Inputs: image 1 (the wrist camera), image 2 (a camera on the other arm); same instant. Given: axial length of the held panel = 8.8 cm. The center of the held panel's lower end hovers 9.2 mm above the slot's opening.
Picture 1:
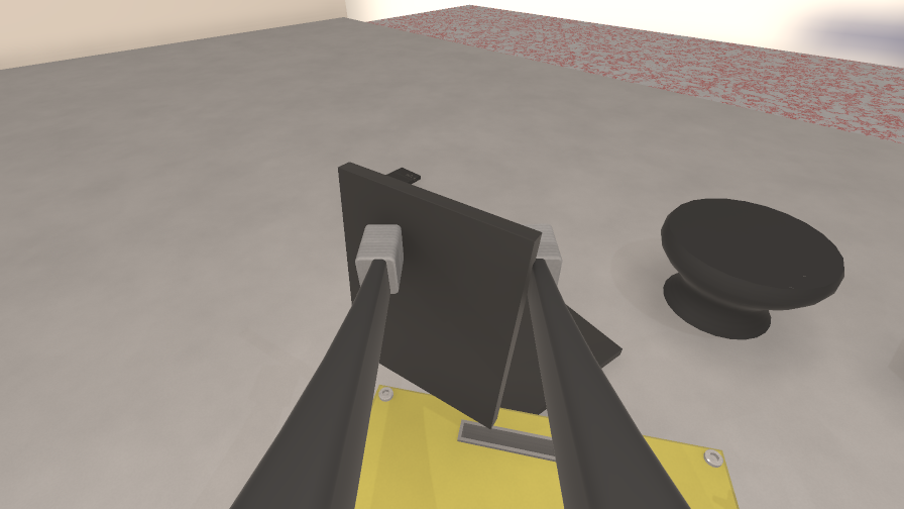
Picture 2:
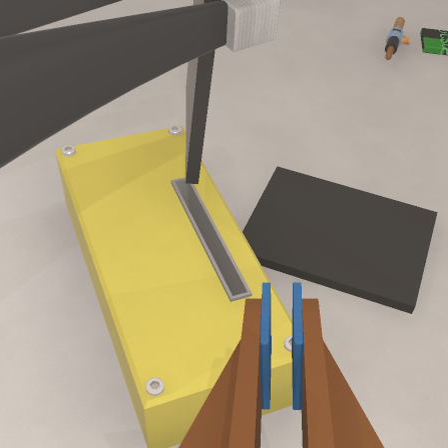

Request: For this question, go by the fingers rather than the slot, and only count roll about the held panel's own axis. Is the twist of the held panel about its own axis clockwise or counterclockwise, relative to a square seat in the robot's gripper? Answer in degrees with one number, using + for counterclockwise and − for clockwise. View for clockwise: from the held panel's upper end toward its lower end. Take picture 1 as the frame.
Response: -31

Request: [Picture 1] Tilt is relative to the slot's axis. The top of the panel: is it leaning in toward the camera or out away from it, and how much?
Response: Out away from the camera, 3 degrees

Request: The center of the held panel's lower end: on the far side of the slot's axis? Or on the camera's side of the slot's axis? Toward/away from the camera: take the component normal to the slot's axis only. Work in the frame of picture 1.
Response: Far side

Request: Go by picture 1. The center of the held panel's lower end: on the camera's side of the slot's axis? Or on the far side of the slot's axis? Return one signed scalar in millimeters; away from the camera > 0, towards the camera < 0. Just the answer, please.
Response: 17.1

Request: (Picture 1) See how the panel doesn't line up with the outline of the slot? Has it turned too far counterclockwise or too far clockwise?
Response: clockwise

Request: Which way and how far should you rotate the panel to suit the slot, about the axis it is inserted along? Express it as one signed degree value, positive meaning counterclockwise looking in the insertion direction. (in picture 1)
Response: +19°
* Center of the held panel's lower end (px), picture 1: [422, 382]
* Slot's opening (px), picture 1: [549, 447]
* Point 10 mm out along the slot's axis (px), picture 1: [552, 434]
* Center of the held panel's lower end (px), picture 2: [191, 131]
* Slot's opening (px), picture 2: [208, 232]
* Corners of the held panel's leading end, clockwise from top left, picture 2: [186, 85], [197, 86], [198, 184], [185, 183]
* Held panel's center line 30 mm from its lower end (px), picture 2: [197, 73]
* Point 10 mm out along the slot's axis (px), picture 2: [209, 214]
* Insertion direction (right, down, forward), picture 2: [-0.06, 0.62, 0.78]
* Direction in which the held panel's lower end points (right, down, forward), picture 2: [-0.14, 0.58, 0.81]
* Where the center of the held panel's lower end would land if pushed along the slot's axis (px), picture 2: [191, 148]
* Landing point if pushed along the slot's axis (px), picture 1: [423, 394]
